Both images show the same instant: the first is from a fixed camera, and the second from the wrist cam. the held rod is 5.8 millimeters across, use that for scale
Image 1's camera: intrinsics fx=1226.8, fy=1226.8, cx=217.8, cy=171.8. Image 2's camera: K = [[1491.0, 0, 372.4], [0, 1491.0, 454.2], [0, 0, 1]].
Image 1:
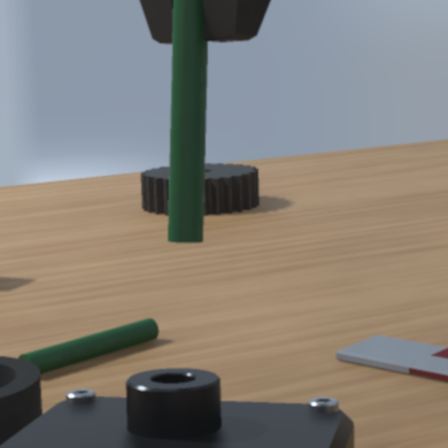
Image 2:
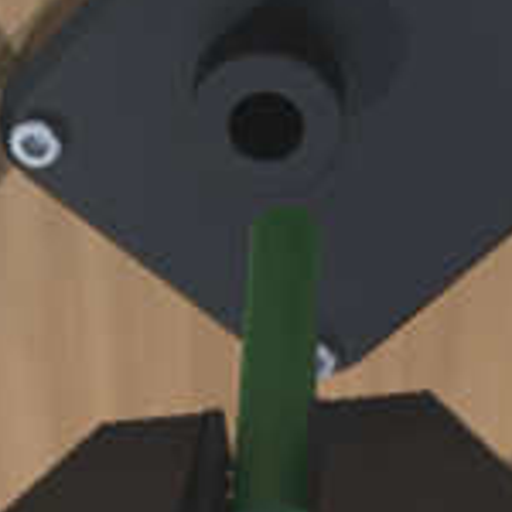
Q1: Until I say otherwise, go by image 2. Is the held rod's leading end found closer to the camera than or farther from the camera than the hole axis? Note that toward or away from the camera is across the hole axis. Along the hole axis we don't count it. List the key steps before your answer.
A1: Image 2: tip at [285, 234], hole at [266, 128]
Image 1: tip at [185, 241], hole at [173, 378]
Let g be the gap along the axis, d the offset away from image 2's camera, and s the offset to the right in image 2
s ≈ 2.3 mm
In image 2 it looks 8.8 mm out along the axis: 0.45 g + 0.89 d - 0.01 s = 8.8
In image 1 it looks 21.9 mm out along the axis: 0.97 g - 0.1 d - 0.21 s = 21.9
Solving: g = 22.9 mm, d = -1.7 mm
=> Closer

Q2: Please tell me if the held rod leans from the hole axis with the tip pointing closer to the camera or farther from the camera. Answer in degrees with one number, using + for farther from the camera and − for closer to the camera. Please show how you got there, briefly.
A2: Tip at [285, 234]
30 mm back along its center line: [276, 434]
If it were straight, that would be at [274, 451]
The difference has a component of 16.2 px closer to the camera
At about 11.04 px/mm, that's 16.2 / 11.04 = 1.5 mm
Its back end leans asin(1.5 / 30) = 3° that way, so its tip points farther from the camera
=> 3

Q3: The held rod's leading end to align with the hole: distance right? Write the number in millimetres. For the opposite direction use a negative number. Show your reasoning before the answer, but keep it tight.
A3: Tip at [285, 234], hole at [266, 128]
Gap along the axis ≈ 22.8 mm
Pushed straight in, it lands at [290, 115]
Its miss has a component of 23.2 px right
Scale that way ≈ 10.14 px/mm
Offset = 23.2 / 10.14 = 2.3 mm
=> -2.3
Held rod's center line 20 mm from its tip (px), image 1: [188, 118]
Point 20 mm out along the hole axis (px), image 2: [258, 232]
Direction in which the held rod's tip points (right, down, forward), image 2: [-0.03, -0.59, 0.81]
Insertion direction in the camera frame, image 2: [-0.02, -0.63, 0.78]
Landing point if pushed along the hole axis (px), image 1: [188, 379]
